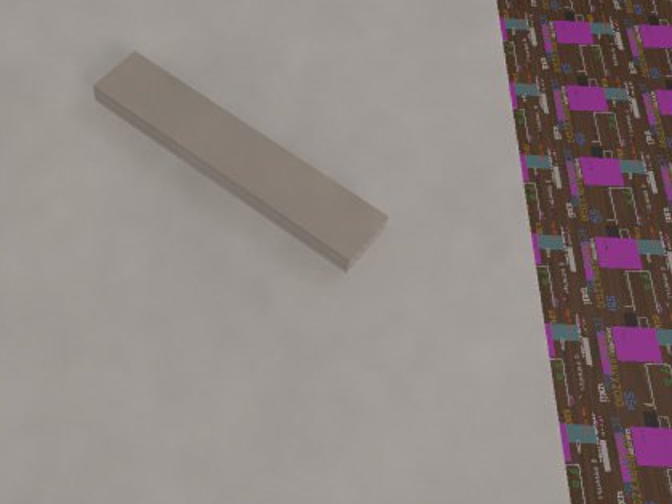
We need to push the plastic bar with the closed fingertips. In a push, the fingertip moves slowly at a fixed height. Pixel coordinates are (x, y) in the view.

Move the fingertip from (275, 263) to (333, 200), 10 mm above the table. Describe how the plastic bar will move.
It slides, and turns counterclockwise by about 20° (seen from above).
